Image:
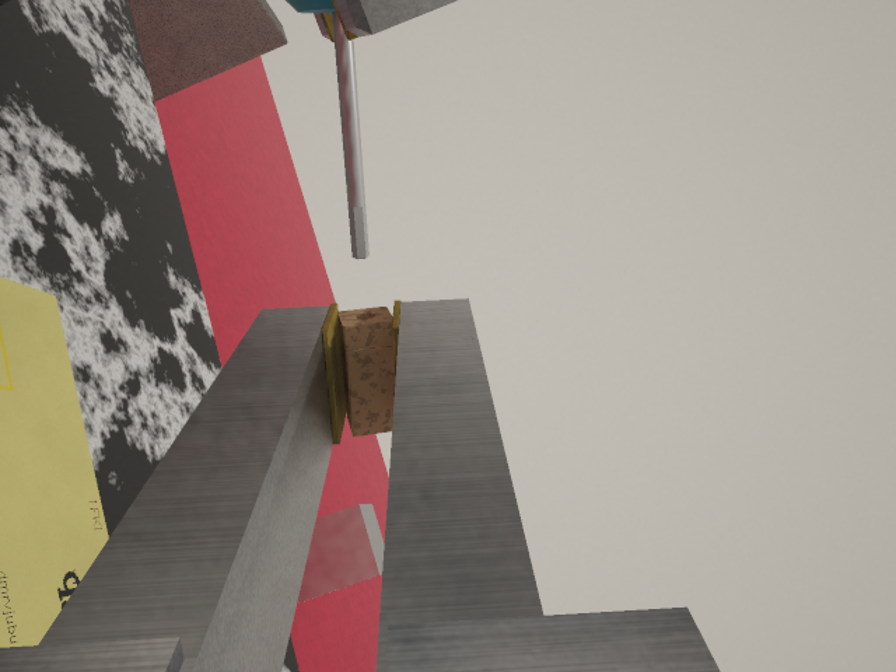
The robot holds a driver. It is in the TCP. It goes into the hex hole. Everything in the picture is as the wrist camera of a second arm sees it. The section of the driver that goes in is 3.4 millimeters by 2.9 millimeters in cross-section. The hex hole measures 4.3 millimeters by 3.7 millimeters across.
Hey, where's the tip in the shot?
x=360, y=257
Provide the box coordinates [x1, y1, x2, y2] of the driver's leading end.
[352, 255, 369, 259]
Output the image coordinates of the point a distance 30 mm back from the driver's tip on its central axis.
x=348, y=93
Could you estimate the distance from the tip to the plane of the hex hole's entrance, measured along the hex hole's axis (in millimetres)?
12.0 mm
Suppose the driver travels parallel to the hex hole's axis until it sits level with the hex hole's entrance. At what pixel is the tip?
x=365, y=316
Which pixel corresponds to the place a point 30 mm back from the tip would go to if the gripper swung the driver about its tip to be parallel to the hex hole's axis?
x=348, y=93
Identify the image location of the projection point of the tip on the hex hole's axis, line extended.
x=360, y=257
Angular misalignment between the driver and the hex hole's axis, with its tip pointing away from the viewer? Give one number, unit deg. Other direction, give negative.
0
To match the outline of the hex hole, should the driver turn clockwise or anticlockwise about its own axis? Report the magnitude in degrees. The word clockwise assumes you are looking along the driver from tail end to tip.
Can't tell exactly from this view: probably between 24° clockwise and 14° anticlockwise. I'd look again from closer, or from another side.
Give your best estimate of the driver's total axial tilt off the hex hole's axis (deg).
0°
